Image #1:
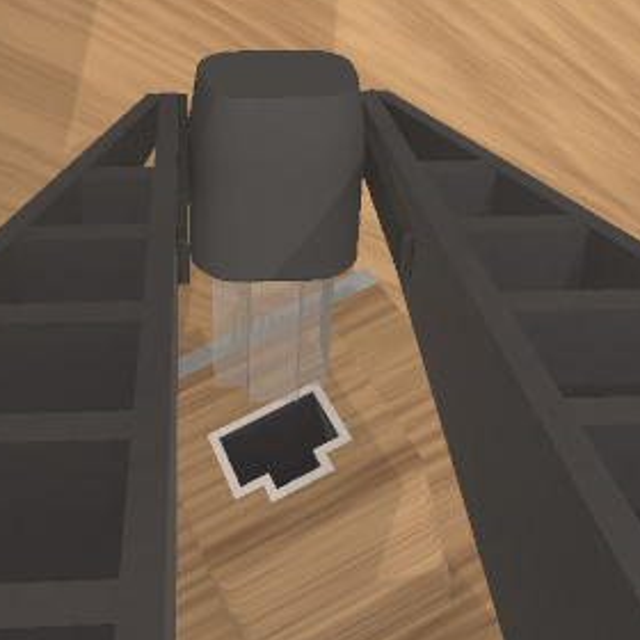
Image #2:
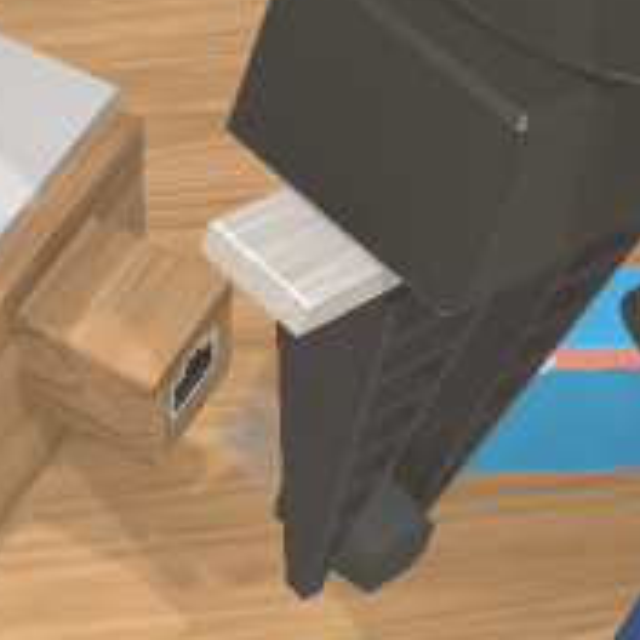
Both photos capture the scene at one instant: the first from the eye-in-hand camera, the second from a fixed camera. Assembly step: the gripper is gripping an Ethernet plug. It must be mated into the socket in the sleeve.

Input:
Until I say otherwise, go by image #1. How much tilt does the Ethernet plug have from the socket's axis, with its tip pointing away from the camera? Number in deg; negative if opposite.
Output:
-5

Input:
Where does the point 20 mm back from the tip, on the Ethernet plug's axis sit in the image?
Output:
(273, 204)

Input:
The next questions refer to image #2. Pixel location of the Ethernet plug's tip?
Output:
(243, 414)

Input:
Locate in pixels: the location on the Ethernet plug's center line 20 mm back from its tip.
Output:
(333, 497)

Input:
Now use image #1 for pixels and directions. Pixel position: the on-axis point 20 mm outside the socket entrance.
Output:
(234, 314)

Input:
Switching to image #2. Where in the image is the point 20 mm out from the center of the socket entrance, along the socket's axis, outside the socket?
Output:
(304, 430)

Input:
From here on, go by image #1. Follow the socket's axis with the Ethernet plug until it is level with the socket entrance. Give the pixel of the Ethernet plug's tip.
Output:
(288, 424)

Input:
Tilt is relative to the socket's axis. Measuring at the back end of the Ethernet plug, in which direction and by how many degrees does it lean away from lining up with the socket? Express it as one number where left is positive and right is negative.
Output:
-16°

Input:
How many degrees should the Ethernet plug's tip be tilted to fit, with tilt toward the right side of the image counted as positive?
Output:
16°

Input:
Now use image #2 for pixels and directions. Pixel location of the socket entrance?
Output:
(193, 376)

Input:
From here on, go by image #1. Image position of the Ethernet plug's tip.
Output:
(268, 365)

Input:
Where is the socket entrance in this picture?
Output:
(278, 437)

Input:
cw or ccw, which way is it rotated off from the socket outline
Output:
cw

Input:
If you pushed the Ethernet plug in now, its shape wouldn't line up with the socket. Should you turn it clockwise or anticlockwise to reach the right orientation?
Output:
Turn it anticlockwise.

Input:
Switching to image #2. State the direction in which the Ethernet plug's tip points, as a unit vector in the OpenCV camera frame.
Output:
[-0.66, -0.53, 0.54]

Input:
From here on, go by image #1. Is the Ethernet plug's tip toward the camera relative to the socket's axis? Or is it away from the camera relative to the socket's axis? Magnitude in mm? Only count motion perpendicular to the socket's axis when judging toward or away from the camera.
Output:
Away, 1 mm

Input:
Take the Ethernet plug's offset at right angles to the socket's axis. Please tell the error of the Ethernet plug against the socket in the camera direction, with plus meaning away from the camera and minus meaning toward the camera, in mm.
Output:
+1 mm

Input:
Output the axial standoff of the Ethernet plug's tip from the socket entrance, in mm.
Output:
10 mm

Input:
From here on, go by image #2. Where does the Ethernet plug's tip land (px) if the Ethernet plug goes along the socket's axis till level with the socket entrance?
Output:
(187, 387)

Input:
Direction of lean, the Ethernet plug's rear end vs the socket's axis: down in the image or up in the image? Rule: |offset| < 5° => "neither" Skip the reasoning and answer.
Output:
Down

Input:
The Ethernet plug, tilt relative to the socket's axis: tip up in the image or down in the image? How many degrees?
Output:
Up, 15°
